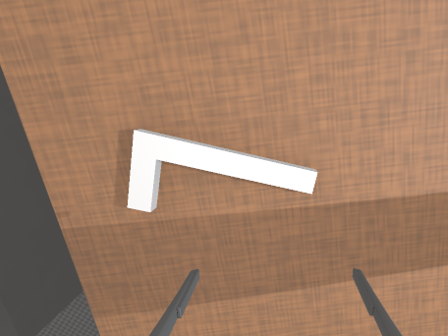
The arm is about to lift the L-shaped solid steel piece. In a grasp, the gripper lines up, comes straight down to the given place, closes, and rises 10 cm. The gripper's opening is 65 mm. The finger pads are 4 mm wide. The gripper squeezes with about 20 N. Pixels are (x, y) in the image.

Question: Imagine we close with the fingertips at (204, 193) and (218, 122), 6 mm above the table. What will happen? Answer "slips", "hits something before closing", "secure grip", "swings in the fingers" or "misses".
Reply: secure grip
